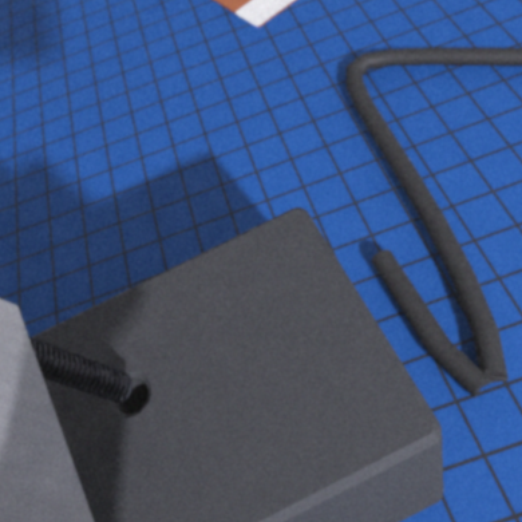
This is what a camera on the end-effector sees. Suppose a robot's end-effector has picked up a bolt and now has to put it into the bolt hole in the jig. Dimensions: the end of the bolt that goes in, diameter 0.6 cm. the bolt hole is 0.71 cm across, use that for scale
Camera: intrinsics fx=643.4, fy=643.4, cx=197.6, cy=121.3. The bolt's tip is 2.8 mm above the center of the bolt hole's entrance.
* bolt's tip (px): (123, 388)
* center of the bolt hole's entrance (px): (130, 394)
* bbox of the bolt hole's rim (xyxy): [113, 376, 147, 412]
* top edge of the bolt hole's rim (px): (131, 376)
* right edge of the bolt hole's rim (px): (147, 392)
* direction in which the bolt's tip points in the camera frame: [0.70, 0.49, 0.53]
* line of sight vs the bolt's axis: 53 deg
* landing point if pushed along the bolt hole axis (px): (128, 393)
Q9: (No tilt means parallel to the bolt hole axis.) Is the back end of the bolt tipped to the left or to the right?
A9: left
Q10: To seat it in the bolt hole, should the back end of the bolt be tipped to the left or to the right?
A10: right
